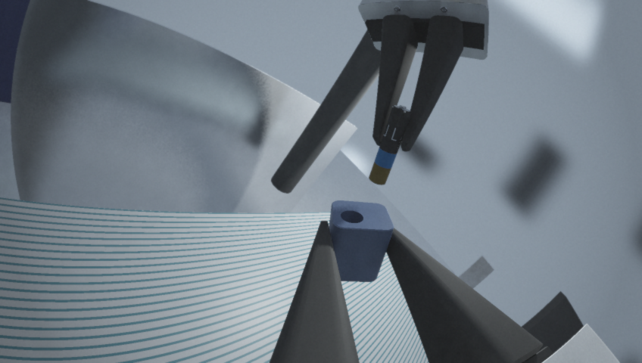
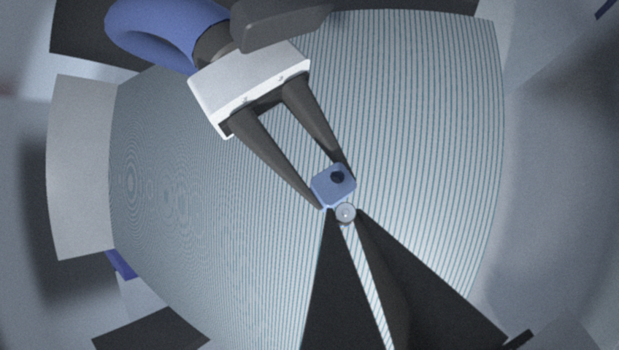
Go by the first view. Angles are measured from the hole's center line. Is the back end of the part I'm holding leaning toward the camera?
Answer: Yes.
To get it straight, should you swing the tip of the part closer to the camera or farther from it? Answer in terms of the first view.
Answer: closer
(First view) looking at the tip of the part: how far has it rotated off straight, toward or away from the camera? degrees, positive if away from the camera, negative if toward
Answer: +3°
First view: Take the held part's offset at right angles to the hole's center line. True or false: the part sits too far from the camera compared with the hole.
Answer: True
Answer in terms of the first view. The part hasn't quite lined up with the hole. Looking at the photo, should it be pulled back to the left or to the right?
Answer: It should be pulled back to the left.
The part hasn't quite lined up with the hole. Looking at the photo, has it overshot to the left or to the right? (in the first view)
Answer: It has overshot to the right.
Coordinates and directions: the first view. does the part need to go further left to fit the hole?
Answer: yes
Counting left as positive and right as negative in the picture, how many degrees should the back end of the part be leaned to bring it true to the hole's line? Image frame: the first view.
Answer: 8°
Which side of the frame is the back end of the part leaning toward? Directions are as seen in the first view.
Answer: Right
